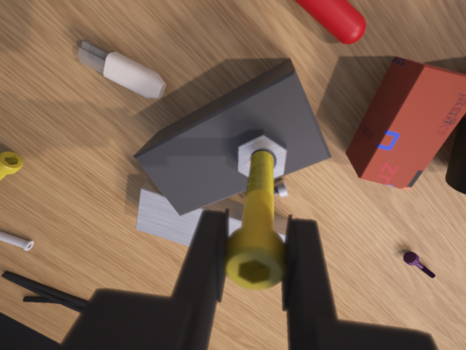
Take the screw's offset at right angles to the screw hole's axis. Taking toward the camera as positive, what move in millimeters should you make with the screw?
-3.9 mm
